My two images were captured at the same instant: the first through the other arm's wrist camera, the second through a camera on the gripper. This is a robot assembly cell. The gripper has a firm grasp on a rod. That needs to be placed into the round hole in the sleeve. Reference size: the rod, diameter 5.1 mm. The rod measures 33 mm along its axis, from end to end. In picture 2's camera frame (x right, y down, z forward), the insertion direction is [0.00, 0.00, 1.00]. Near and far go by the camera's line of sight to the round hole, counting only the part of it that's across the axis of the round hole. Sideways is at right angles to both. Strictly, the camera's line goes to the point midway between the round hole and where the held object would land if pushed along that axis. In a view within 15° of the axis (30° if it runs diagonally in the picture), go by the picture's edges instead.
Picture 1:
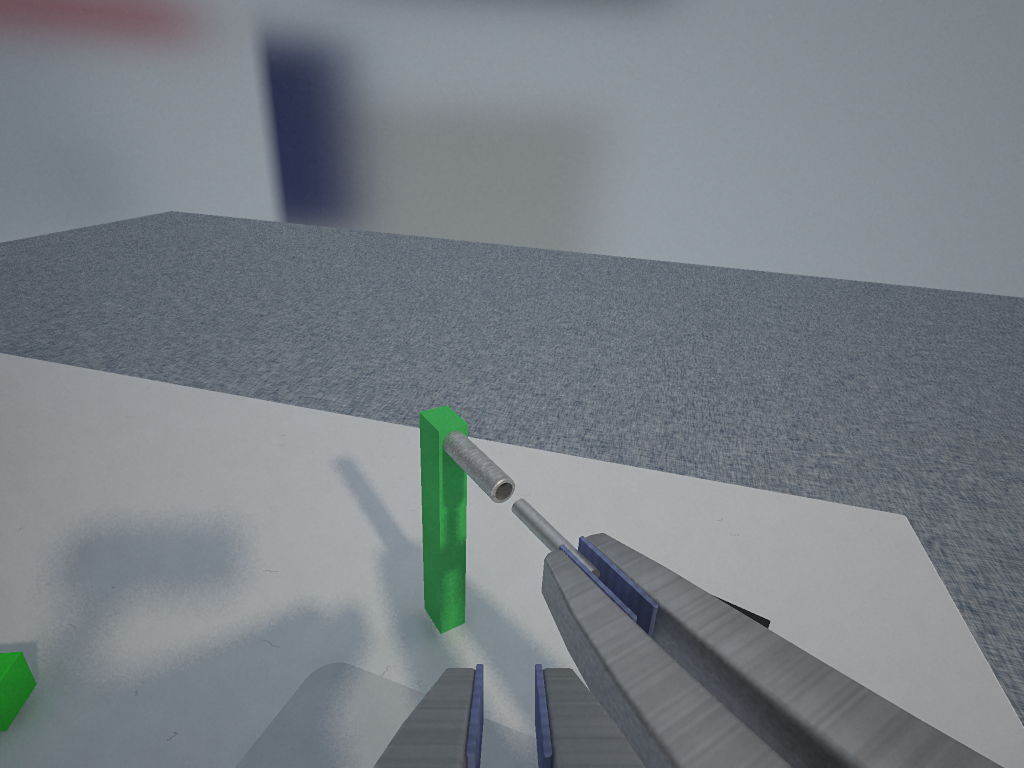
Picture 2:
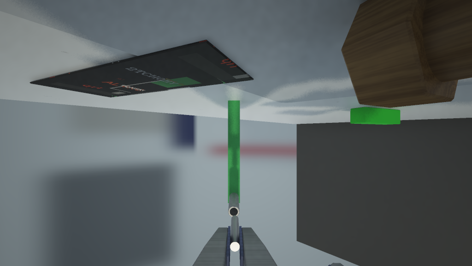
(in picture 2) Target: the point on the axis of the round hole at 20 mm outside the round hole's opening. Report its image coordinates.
[233, 224]

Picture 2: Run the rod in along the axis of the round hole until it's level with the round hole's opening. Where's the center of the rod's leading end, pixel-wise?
[234, 213]

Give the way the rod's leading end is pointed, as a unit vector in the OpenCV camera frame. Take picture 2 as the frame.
[0.00, 0.00, 1.00]

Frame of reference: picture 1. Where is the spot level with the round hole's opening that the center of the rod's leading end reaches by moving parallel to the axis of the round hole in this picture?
[501, 489]

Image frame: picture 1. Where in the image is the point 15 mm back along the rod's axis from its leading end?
[549, 536]

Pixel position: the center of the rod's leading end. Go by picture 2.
[234, 218]

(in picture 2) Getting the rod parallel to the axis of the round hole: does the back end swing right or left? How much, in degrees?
0 deg

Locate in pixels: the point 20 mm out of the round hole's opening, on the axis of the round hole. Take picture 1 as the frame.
[542, 529]

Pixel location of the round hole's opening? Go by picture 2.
[233, 211]

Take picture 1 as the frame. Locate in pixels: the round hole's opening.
[503, 491]

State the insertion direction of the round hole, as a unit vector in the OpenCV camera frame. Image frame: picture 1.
[-0.54, -0.38, 0.75]

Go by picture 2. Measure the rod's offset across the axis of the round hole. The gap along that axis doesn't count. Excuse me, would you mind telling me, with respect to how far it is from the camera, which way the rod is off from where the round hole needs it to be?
Too far from the camera

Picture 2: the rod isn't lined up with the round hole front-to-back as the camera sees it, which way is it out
back, away from the camera

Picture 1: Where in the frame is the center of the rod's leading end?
[518, 506]

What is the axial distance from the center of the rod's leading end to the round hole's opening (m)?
0.0094 m

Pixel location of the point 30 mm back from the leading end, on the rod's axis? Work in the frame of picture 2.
[234, 243]

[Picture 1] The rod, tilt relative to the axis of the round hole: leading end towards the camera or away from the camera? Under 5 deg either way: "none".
none

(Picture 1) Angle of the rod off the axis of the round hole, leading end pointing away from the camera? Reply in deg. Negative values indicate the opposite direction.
0
